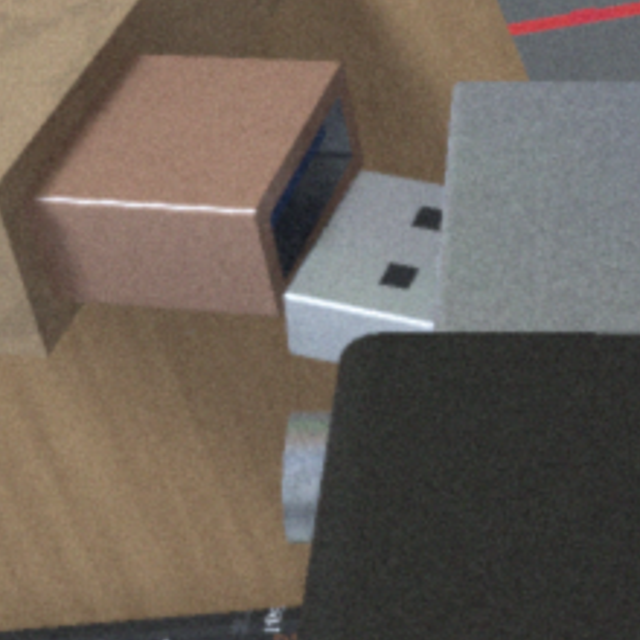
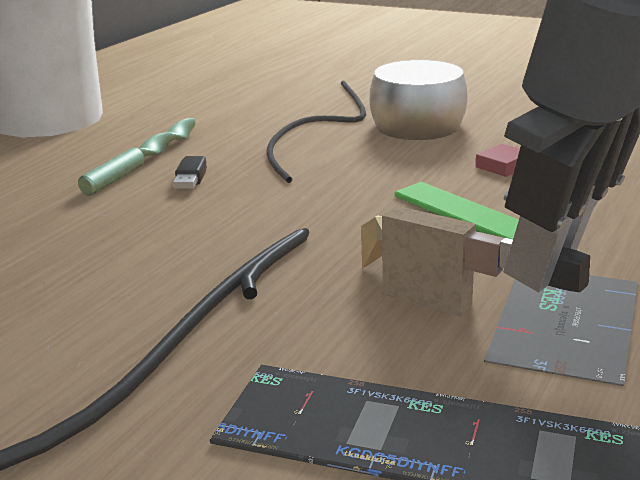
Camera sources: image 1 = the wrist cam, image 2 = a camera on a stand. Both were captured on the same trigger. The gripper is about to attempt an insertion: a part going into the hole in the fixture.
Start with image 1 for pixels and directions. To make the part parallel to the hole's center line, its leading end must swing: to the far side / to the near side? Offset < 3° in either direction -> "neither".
neither
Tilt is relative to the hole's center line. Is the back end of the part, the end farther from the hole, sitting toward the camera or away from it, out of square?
Away from it
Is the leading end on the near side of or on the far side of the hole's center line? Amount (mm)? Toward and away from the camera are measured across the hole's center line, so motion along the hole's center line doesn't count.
Near side, 1 mm
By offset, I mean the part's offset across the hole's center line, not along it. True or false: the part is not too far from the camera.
True
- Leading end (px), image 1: (324, 258)
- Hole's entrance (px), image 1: (312, 185)
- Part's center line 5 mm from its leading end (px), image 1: (405, 274)
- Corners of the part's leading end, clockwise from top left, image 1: (359, 167), (363, 225), (287, 355), (281, 295)
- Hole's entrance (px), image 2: (500, 257)
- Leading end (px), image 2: (502, 252)
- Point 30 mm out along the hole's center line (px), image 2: (569, 274)
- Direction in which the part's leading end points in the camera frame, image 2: [-0.76, -0.22, 0.61]
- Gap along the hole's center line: 2 mm
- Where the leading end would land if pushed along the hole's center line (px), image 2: (498, 251)
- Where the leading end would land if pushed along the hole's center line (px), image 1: (298, 256)
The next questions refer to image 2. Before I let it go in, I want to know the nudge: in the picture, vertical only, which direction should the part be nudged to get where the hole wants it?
Down
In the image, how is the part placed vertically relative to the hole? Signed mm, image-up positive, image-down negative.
+2 mm
